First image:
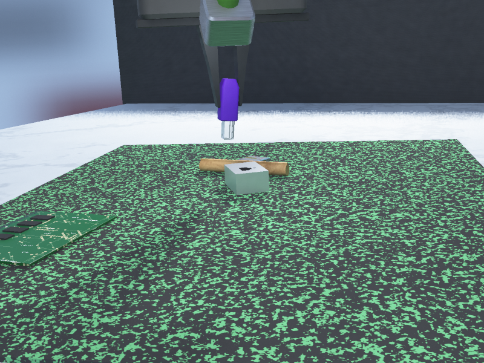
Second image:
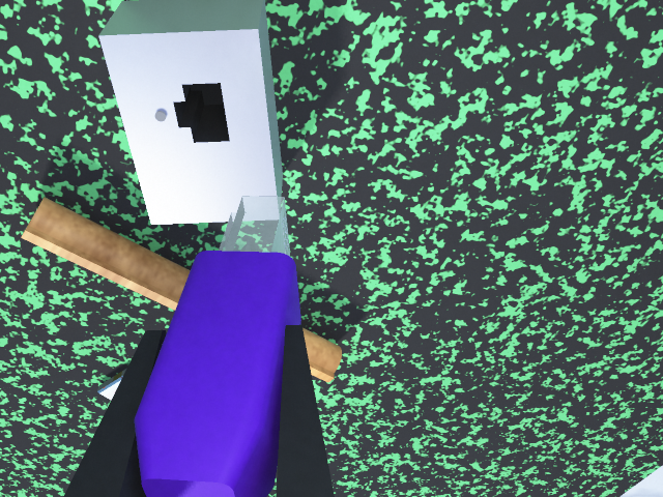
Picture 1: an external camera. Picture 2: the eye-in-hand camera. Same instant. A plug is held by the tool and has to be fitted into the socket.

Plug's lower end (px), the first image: (226, 138)
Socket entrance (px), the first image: (244, 169)
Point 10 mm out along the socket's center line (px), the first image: (243, 156)
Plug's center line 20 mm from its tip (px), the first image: (227, 113)
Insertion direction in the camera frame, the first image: [0.05, 0.97, 0.23]
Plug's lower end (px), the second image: (267, 224)
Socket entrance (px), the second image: (206, 113)
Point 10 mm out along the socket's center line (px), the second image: (198, 142)
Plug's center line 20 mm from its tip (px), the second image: (243, 314)
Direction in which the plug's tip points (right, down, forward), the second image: [0.08, -0.64, 0.76]
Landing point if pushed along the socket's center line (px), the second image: (275, 144)
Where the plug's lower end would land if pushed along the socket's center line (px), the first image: (228, 168)
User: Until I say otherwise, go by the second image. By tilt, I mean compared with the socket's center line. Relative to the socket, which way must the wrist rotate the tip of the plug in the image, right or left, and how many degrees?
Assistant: Left, 6 degrees
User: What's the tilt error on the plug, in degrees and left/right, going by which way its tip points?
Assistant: 6° right
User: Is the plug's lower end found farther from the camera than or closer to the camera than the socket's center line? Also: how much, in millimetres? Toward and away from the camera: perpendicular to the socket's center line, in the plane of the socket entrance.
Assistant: 4 mm farther
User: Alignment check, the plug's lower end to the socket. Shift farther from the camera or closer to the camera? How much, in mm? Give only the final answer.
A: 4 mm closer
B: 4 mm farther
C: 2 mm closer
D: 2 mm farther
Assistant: A
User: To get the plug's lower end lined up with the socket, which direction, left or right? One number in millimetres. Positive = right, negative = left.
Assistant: -13
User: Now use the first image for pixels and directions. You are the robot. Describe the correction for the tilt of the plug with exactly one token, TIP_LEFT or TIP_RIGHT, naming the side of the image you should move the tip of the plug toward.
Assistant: TIP_RIGHT
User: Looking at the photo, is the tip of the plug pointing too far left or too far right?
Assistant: It's pointing too far left.
